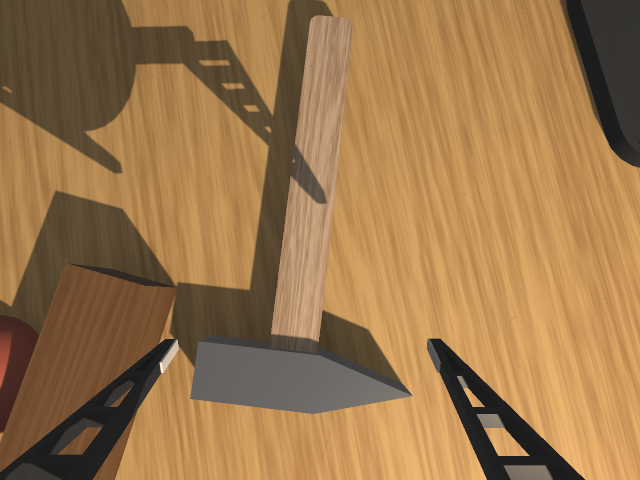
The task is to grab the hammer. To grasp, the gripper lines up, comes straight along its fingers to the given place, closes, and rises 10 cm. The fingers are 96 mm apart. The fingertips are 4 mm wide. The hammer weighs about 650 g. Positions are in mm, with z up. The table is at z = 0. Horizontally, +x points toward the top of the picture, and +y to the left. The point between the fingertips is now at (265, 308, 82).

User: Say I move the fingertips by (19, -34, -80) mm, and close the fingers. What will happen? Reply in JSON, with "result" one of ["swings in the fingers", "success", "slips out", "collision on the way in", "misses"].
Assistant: {"result": "collision on the way in"}

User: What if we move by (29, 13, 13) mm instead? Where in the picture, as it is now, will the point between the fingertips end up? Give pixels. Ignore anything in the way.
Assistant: (265, 265)

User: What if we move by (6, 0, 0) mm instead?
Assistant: (302, 329)

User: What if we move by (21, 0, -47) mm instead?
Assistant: (308, 289)

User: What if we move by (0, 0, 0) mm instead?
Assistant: (301, 343)

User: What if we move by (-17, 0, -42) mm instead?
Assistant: (307, 370)

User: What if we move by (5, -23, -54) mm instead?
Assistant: (352, 321)

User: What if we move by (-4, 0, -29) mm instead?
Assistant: (306, 344)

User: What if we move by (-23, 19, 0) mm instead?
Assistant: (251, 406)
